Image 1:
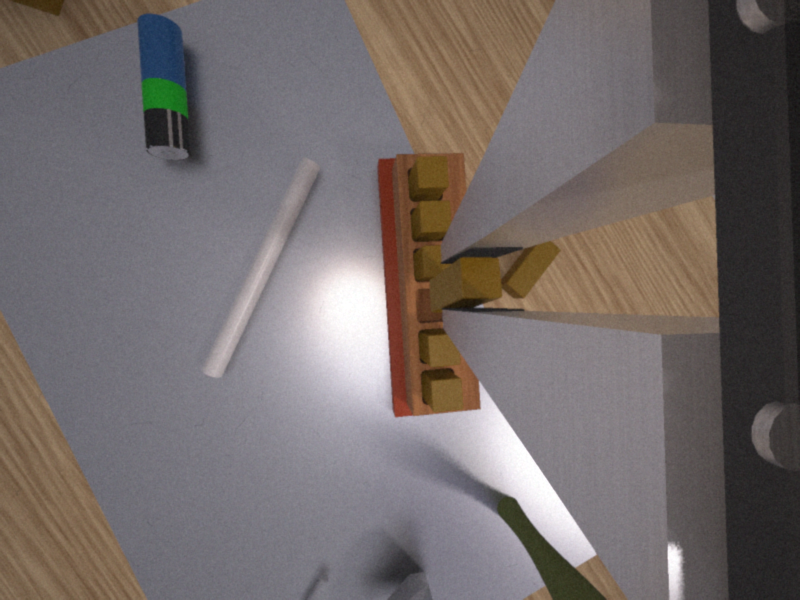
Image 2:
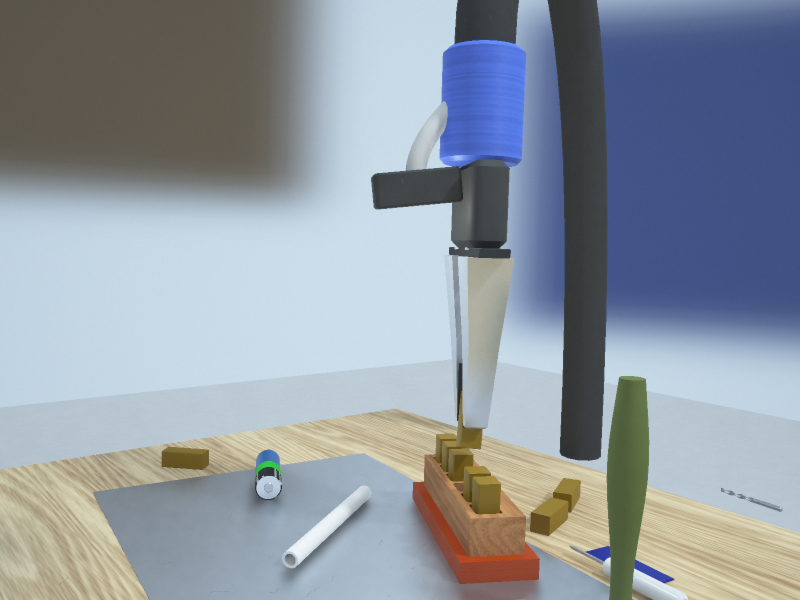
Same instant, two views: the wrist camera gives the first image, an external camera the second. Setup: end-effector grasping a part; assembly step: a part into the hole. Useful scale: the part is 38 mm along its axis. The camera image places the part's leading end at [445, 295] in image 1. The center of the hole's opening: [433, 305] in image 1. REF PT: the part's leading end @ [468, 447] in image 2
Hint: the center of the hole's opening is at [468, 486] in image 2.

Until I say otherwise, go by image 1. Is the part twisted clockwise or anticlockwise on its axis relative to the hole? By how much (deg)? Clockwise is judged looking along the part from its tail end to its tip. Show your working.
Across its tip, its midline runs from [444, 279] to [446, 312]
Matched to the hole, that would run from [444, 279] to [447, 312]
So it's rolled about 2° clockwise
=> Clockwise, 2°

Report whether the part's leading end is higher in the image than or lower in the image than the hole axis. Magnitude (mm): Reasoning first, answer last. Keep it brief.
Tip at [445, 295], hole at [433, 305]
Gap along the axis ≈ 26.9 mm
Pushed straight in, it lands at [433, 296]
Its miss has a component of 8.3 px toward the top of the picture
Scale that way ≈ 1.92 px/mm
Offset = 8.3 / 1.92 = 4.3 mm
=> Higher, 4.3 mm

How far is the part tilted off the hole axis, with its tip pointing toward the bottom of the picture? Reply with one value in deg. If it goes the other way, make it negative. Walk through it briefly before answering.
Tip at [445, 295]
30 mm back along its center line: [472, 282]
If it were straight, that would be at [465, 294]
The difference has a component of 12.3 px toward the top of the picture
At about 2.7 px/mm, that's 12.3 / 2.7 = 4.6 mm
Its tail end leans asin(4.6 / 30) = 9° that way, so its tip points toward the bottom of the picture
=> 9
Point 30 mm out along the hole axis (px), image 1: [447, 305]
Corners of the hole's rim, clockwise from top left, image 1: [415, 289], [448, 287], [451, 321], [417, 323]
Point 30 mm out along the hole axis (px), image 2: [469, 444]
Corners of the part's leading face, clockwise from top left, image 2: [455, 445], [476, 446], [481, 449], [460, 447]
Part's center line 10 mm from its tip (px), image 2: [469, 432]
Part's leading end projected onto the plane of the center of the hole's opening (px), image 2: [466, 484]

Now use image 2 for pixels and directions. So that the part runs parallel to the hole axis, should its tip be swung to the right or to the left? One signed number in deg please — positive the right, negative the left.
3
